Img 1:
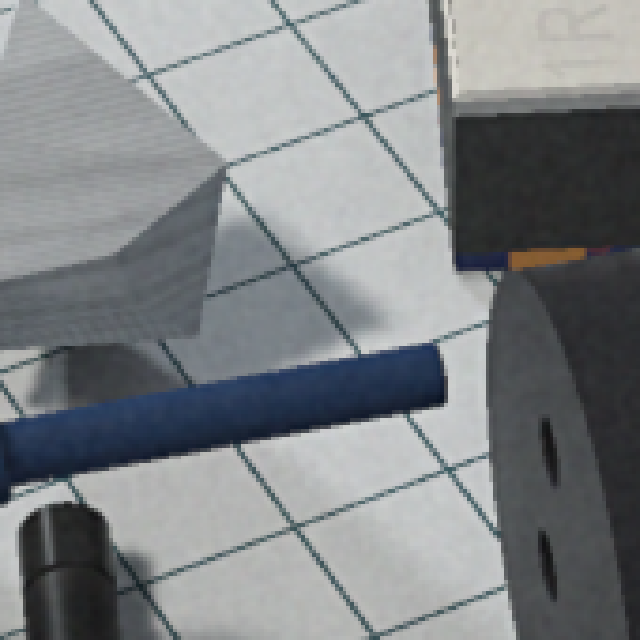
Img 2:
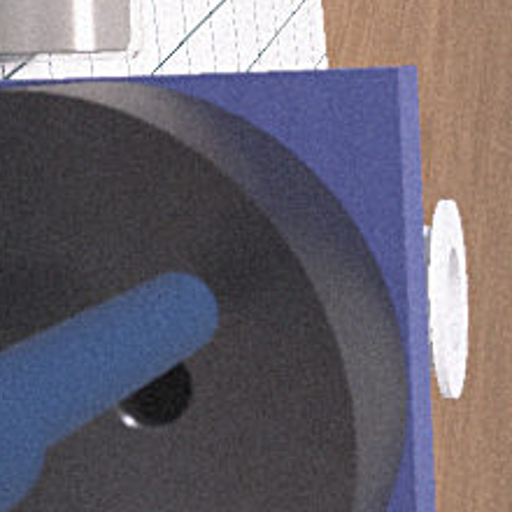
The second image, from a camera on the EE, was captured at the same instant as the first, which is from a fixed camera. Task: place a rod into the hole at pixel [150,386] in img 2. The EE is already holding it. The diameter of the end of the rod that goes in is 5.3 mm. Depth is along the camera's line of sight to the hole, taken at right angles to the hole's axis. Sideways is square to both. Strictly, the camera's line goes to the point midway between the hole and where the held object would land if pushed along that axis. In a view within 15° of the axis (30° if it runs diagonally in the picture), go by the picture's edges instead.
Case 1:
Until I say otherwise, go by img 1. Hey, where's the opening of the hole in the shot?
[549, 452]
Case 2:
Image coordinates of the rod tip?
[441, 373]
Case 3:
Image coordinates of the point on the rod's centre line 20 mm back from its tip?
[195, 419]
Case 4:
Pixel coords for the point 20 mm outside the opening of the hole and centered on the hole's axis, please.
[303, 494]
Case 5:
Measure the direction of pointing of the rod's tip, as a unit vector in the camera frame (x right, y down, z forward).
[0.98, -0.19, 0.06]
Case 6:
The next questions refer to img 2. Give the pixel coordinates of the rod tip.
[179, 312]
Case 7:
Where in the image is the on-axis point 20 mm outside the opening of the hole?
[54, 448]
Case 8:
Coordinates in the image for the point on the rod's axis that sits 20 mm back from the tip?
[78, 369]
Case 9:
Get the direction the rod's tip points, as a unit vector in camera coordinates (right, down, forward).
[0.37, -0.01, 0.93]
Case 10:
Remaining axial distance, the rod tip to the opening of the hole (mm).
7.3 mm
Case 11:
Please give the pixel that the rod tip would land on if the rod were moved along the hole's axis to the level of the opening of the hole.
[208, 296]
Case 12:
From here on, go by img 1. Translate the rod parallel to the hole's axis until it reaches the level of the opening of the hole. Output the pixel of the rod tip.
[531, 358]
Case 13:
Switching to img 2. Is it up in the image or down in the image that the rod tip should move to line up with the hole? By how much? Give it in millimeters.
3.3 mm down
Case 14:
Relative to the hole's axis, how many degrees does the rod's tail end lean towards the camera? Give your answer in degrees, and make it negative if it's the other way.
-1
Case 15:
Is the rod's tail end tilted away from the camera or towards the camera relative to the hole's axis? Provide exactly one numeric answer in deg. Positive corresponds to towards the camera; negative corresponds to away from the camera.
-1
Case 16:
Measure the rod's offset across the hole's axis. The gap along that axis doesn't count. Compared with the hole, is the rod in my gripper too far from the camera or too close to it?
It's too close to the camera.
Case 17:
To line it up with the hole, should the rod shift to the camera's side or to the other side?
the other side
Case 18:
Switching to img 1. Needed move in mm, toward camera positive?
1.4 mm
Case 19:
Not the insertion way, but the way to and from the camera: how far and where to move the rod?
1.4 mm closer to the camera
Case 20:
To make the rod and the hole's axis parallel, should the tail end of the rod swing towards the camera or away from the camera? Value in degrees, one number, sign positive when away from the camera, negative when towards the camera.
0
